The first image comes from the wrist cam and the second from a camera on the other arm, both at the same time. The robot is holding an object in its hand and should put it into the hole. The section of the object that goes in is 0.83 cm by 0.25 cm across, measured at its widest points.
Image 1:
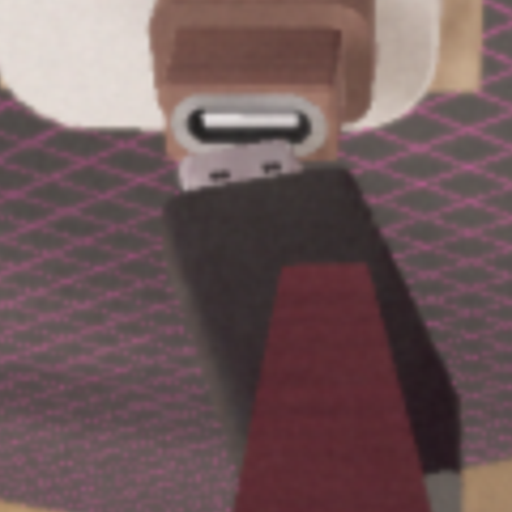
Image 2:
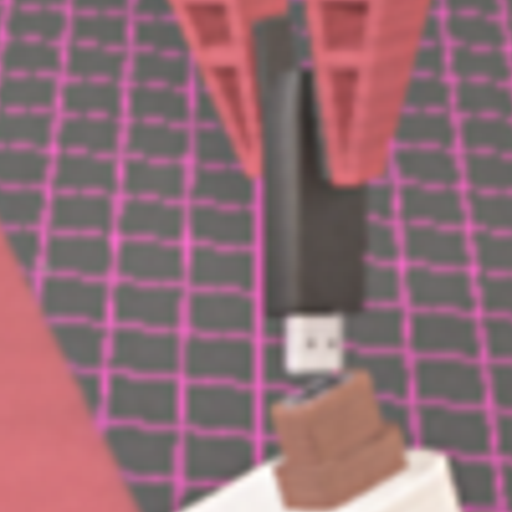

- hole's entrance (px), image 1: (249, 125)
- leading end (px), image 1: (235, 159)
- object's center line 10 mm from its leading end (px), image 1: (269, 242)
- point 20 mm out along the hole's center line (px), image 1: (214, 300)
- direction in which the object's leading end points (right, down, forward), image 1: [-0.27, -0.63, 0.73]
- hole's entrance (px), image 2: (318, 389)
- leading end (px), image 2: (314, 370)
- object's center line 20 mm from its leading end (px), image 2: (314, 210)
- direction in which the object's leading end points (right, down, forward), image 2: [0.03, 0.98, 0.18]
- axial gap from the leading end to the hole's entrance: 2.9 mm
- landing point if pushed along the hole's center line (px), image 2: (320, 391)
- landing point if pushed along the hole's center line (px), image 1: (240, 136)
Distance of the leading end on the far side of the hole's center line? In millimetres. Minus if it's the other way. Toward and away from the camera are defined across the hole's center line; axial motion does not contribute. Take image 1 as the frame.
1.0
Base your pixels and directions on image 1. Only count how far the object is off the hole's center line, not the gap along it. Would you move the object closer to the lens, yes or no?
Yes
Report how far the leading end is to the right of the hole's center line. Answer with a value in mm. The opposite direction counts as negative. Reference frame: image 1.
-0.5
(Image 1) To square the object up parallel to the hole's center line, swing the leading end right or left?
right
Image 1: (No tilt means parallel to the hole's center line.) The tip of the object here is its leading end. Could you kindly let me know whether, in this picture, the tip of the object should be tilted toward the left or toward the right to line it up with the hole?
The tip should be tilted toward the right.
